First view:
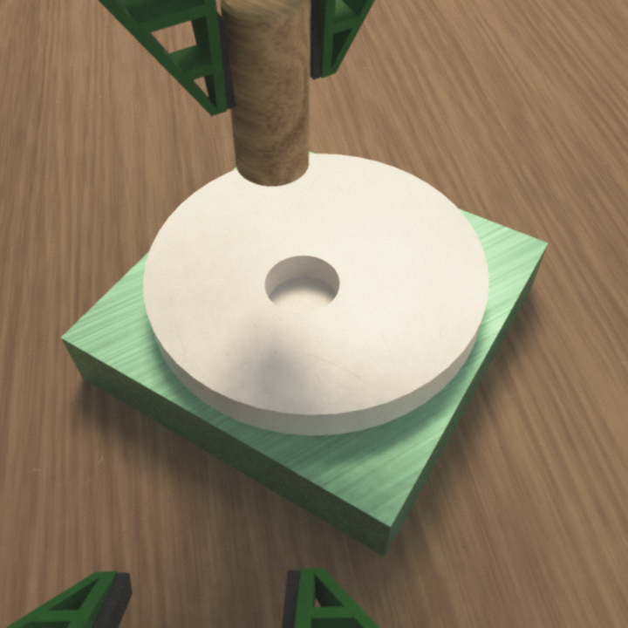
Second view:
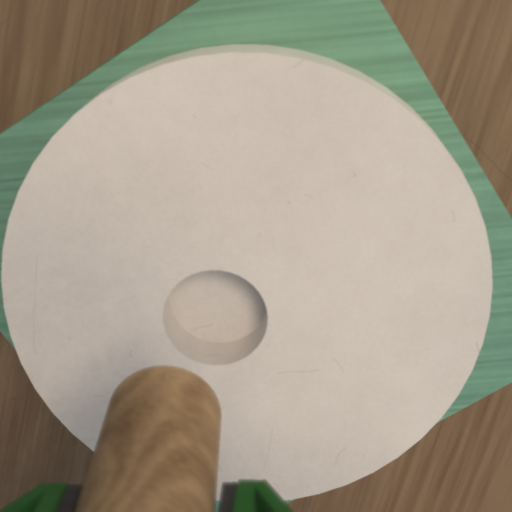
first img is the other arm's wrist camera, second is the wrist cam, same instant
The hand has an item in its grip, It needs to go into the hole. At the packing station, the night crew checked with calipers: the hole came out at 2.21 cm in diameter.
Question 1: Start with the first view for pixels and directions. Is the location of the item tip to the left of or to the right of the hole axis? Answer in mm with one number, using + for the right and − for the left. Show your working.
Tip at [272, 165], hole at [302, 283]
Gap along the axis ≈ 42.1 mm
Pushed straight in, it lands at [282, 277]
Its miss has a component of 19.7 px to the left
Scale that way ≈ 3.41 px/mm
Offset = 19.7 / 3.41 = 5.8 mm
Final answer: -5.8

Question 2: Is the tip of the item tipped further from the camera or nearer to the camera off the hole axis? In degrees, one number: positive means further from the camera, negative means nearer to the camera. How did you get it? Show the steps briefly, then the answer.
If it were straight, the item would be seen about 50° from end-on
It's seen about 52° from end-on
Its tail end leans 52 - 50 = 2° further from the camera, so its tip points nearer to the camera
Final answer: -2

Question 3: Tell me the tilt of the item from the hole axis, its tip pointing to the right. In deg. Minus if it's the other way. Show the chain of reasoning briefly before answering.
Tip at [272, 165]
30 mm back along its center line: [267, 51]
If it were straight, that would be at [263, 53]
The difference has a component of 4.4 px to the right
At about 4.75 px/mm, that's 4.4 / 4.75 = 0.9 mm
Its tail end leans asin(0.9 / 30) = 2° that way, so its tip points to the left
Final answer: -2

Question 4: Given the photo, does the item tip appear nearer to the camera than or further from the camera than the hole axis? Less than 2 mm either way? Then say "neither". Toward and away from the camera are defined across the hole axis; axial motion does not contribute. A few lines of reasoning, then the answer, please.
The first view: tip at [272, 165], hole at [302, 283]
The second view: tip at [165, 413], hole at [215, 318]
Let g be the gap along the axis, d the offset away from the first view's camera, and s the offset to the right in the first view
s ≈ -5.8 mm
In the first view it looks 29.2 mm out along the axis: 0.65 g + 0.76 d + 0.02 s = 29.2
In the second view it looks 16.0 mm out along the axis: 0.46 g - 0.87 d + 0.17 s = 16.0
Solving: g = 42.0 mm, d = 2.7 mm
Final answer: further
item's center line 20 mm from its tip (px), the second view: [150, 494]
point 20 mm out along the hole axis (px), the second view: [206, 367]
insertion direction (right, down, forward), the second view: [0.01, -0.29, 0.96]
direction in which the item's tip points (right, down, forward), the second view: [-0.03, -0.27, 0.96]
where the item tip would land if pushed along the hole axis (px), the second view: [193, 298]

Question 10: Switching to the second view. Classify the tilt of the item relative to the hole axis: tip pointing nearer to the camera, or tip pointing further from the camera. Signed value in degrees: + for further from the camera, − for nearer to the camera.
1

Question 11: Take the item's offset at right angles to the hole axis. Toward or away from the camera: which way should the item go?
Away from the camera
